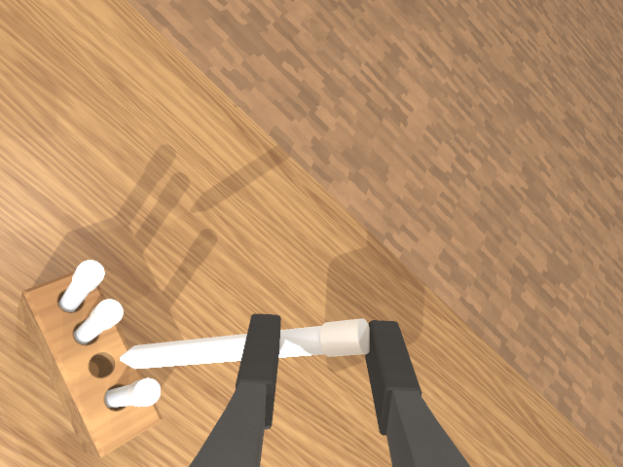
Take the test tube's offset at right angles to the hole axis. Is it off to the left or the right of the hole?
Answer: left
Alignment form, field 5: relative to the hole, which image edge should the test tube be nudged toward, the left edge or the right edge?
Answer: Right edge
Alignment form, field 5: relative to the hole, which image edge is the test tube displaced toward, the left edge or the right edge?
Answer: Left edge
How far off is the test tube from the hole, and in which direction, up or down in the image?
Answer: 2.8 mm down
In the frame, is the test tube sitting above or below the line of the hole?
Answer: Below
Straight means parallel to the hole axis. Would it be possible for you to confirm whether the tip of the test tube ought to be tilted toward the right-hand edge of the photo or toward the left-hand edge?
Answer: It ought to be tilted toward the right-hand edge.
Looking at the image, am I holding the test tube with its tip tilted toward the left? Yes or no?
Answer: Yes
